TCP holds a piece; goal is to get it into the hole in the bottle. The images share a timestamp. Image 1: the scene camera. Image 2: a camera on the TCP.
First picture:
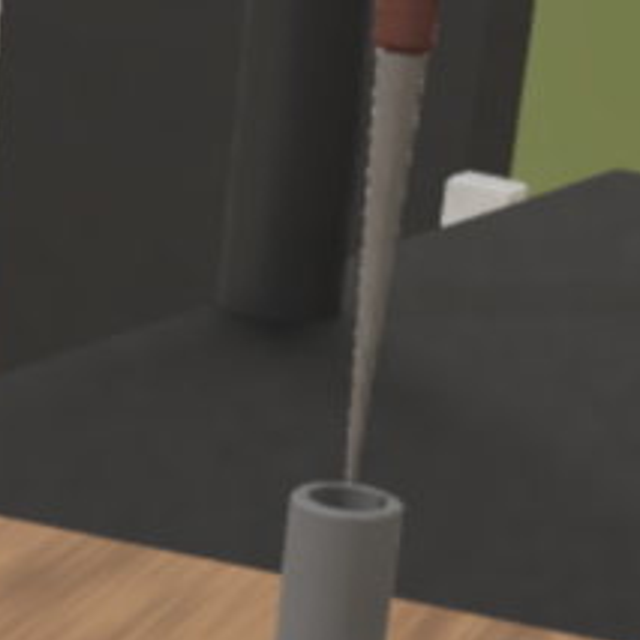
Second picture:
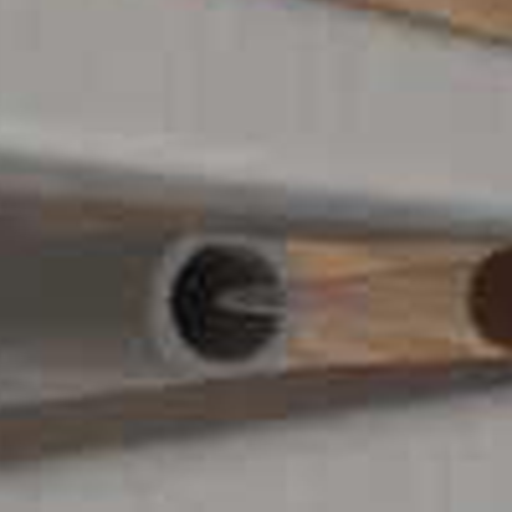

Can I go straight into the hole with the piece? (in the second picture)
Yes. It's lined up and straight, so slide it straight in.
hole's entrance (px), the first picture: (347, 498)
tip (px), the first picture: (349, 485)
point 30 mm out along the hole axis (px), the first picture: (379, 244)
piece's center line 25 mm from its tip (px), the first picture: (375, 274)
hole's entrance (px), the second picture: (227, 302)
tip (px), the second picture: (222, 299)
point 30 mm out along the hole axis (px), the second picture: (389, 302)
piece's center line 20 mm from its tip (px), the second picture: (322, 299)
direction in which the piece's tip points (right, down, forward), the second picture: [-0.48, 0.01, 0.87]
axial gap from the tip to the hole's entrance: 1.3 mm
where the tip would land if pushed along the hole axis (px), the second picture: (215, 300)
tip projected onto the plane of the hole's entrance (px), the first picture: (348, 496)
